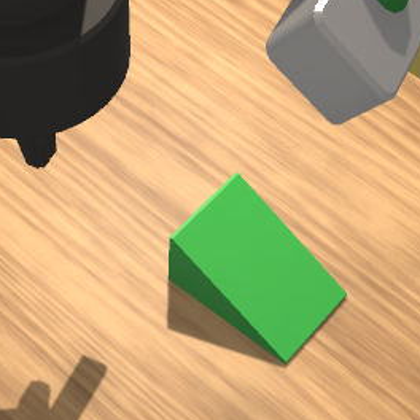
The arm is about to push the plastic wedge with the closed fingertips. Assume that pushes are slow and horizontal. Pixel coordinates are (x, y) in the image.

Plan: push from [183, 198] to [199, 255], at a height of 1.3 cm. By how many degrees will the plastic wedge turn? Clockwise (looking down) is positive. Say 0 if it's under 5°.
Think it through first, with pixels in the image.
In the image, it goes mostly down.
The center of mass is at [242, 262].
The push's line passes left of the center of mass.
Pushing down, left of the center of mass, turns it counterclockwise.
Answer: -18
